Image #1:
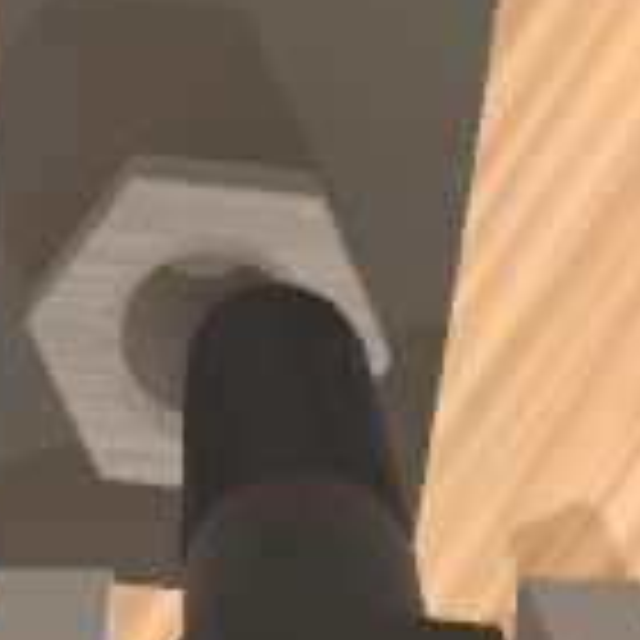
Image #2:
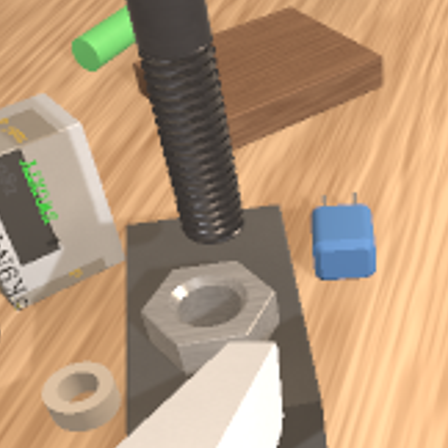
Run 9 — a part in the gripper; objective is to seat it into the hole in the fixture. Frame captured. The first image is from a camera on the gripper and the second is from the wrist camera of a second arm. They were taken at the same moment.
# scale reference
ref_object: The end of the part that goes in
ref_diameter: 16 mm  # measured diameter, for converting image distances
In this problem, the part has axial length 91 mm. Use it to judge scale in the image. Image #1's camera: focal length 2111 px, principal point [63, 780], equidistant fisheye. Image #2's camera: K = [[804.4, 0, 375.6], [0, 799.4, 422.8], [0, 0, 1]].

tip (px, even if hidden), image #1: [276, 366]
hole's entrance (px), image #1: [208, 341]
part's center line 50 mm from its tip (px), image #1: [302, 603]
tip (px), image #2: [214, 226]
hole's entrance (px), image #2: [208, 300]
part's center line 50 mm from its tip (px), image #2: [170, 22]
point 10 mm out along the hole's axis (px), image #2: [201, 270]
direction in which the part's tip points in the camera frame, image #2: [0.02, 0.64, 0.77]
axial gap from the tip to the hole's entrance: 20 mm
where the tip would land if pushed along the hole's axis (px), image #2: [227, 286]
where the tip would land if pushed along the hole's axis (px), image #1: [268, 304]

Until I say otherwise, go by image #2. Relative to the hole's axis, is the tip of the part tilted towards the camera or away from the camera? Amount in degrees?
0.0°

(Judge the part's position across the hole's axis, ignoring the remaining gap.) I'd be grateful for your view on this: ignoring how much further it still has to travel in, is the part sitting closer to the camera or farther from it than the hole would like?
farther

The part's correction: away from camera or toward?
Toward the camera.

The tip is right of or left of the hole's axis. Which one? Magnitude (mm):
right, 6 mm

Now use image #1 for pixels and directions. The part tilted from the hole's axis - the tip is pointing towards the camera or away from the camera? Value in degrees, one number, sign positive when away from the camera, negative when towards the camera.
0.0
